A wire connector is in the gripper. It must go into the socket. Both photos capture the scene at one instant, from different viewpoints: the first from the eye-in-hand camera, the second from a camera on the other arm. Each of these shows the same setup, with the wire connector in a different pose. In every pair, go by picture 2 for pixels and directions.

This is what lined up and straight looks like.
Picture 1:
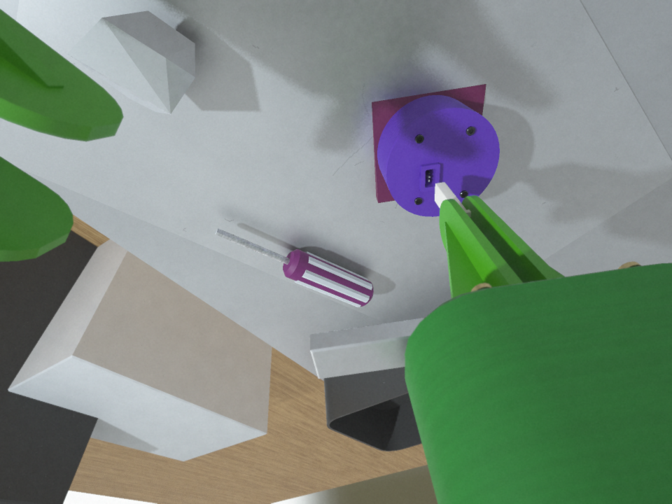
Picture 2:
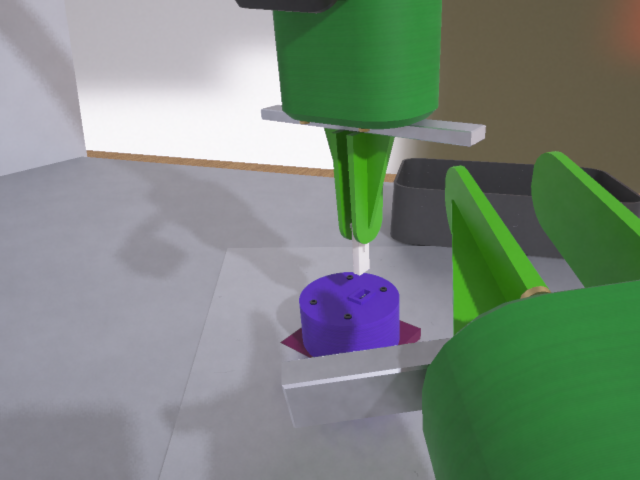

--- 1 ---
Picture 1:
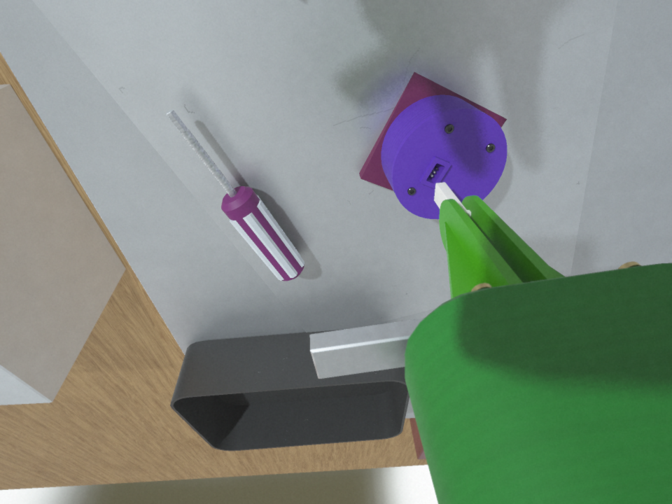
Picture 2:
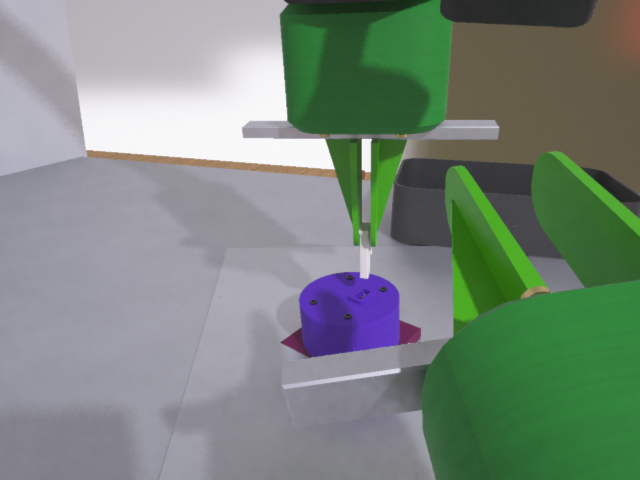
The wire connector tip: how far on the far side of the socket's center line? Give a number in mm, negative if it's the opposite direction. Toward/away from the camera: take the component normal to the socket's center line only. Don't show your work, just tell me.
3.8
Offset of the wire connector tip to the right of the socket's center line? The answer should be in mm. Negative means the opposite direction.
1.8
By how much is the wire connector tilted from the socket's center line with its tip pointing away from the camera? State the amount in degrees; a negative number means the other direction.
1
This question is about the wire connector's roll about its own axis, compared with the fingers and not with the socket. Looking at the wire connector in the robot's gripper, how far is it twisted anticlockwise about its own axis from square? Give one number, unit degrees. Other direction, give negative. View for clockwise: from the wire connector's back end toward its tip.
-3
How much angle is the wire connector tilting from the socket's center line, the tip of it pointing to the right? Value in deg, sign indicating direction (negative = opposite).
-1
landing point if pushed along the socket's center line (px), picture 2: (365, 290)
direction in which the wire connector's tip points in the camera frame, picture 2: [0.04, 0.89, 0.45]

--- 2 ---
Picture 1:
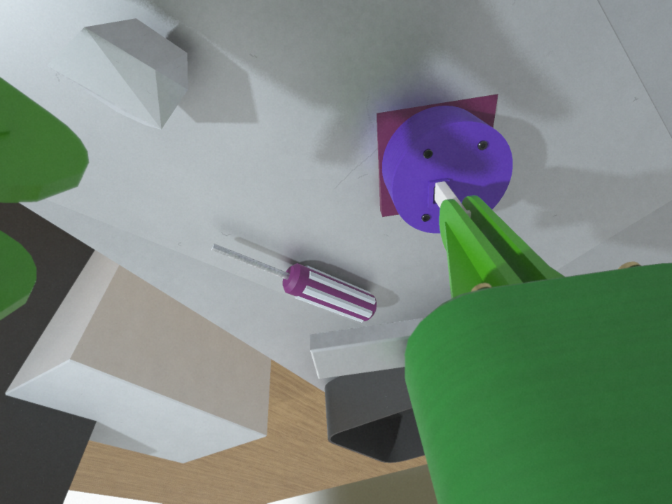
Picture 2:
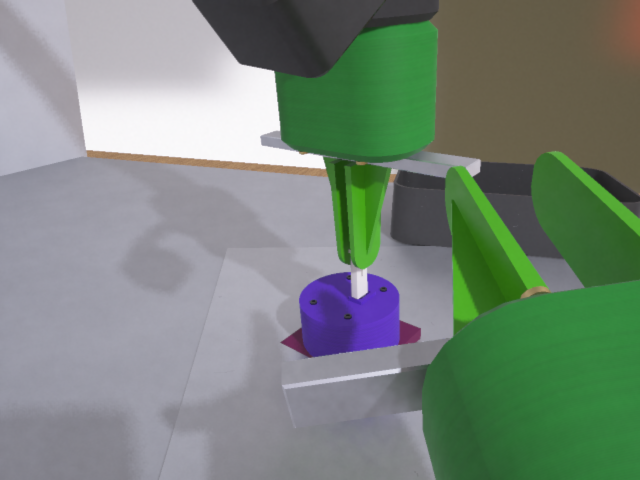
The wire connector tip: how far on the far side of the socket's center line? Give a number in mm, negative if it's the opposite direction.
-2.0
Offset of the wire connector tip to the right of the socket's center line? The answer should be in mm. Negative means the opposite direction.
-1.5
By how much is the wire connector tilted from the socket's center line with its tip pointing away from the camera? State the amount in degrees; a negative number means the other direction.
-1
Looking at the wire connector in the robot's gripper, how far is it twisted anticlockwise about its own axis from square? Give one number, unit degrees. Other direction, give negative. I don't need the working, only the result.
0
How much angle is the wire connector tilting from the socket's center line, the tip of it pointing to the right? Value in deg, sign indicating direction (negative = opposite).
-1
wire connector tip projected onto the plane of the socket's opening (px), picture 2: (359, 296)
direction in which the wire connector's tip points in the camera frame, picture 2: [0.06, 0.91, 0.42]

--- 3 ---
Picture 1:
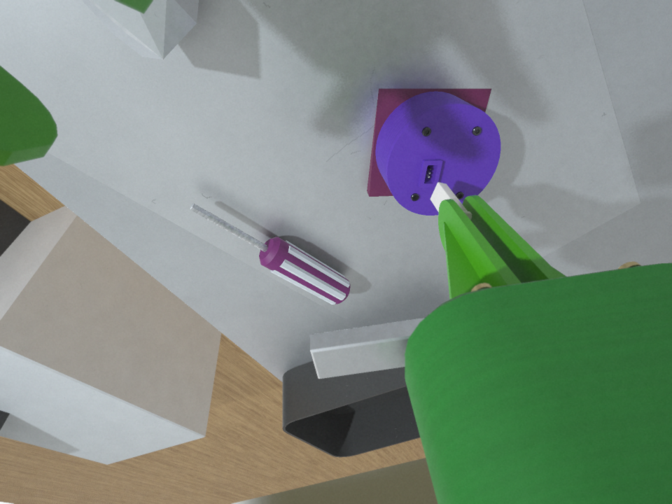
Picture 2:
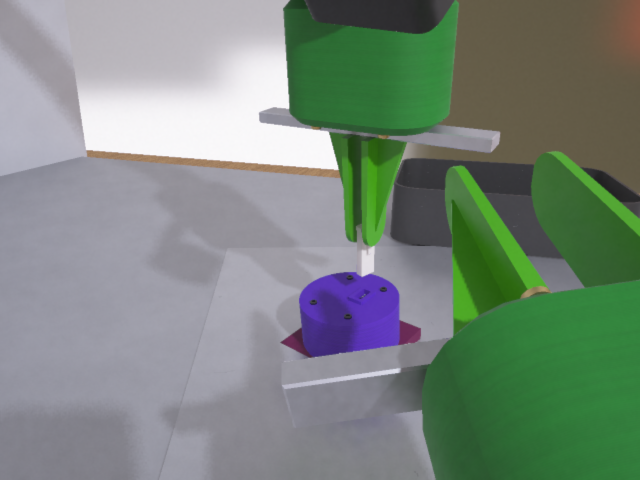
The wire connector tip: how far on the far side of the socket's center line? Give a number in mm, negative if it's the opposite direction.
2.6
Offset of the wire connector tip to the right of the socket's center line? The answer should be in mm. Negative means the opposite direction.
2.0
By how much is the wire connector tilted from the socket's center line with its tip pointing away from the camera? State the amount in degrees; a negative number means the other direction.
2
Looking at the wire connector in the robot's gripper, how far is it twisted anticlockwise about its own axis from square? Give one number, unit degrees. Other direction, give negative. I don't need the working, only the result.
-22
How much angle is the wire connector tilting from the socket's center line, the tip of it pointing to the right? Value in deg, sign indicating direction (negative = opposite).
-2
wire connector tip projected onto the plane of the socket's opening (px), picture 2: (365, 291)
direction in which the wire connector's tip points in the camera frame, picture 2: [0.03, 0.89, 0.46]

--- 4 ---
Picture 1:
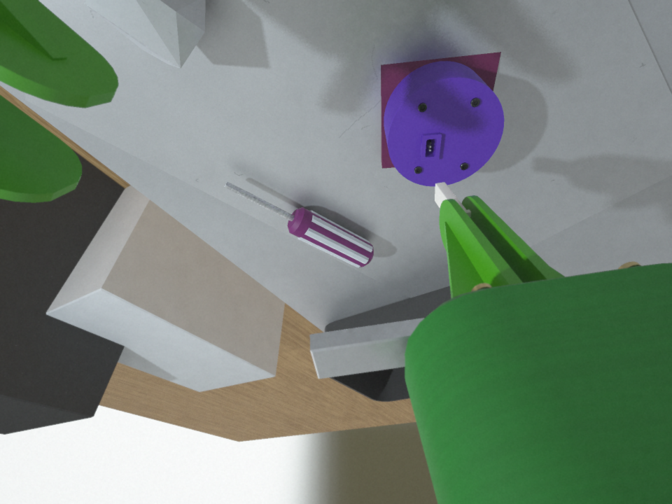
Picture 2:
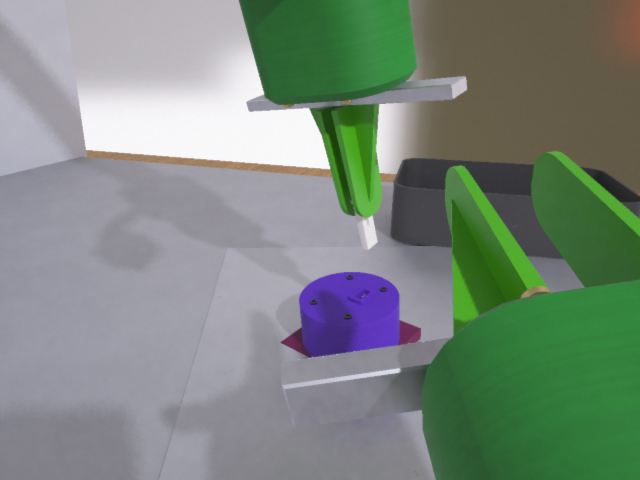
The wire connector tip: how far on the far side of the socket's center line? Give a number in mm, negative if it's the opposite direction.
6.6
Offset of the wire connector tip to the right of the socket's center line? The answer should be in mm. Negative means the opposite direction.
4.9
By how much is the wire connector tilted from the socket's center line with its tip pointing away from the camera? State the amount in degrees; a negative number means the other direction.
1
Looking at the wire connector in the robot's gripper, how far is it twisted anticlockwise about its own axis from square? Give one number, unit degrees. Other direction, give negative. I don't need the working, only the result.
0
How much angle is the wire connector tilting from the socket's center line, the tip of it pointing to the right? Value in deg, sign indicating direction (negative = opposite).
9
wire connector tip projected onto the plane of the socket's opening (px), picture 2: (371, 287)
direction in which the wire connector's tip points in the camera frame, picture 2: [0.22, 0.87, 0.43]
